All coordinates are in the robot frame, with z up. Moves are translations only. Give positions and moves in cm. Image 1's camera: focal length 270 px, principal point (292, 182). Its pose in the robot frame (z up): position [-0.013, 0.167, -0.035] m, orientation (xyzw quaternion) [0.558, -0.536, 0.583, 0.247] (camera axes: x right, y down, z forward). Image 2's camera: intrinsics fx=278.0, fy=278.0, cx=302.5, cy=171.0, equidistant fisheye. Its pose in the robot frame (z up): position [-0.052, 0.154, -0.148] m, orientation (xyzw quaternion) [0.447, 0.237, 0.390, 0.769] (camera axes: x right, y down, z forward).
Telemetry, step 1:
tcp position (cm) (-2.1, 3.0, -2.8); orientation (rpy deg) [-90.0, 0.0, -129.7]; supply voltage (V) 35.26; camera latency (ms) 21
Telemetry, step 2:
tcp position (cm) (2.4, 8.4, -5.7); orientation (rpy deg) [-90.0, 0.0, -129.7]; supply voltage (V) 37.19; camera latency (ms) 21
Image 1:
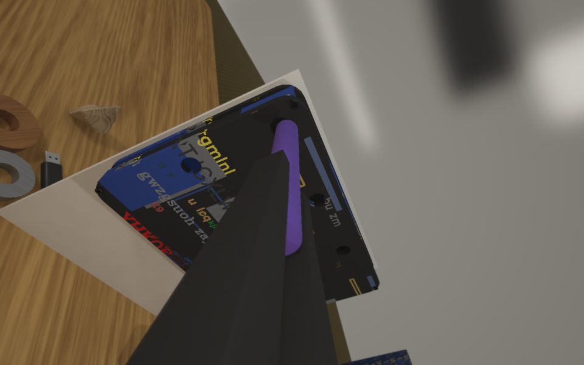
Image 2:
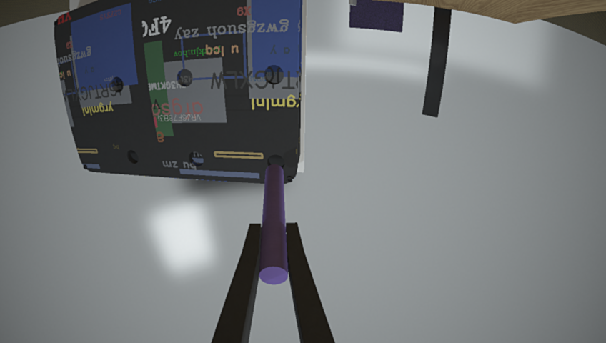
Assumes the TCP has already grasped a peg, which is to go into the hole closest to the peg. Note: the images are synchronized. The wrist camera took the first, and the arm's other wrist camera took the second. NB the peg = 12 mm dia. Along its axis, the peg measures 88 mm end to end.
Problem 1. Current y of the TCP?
8.4 cm
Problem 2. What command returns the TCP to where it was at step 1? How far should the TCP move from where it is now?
(-4.5, -5.4, 2.9)
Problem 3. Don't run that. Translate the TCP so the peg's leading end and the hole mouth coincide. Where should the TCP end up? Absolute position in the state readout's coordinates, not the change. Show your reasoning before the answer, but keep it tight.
Now at (2.4, 8.4, -5.7)
Move by (0.6, -0.4, -0.3)
x: 2.4 + 0.6 = 3.0
y: 8.4 - 0.4 = 8.0
z: -5.7 - 0.3 = -6.0
So: (3.0, 8.0, -6.0)
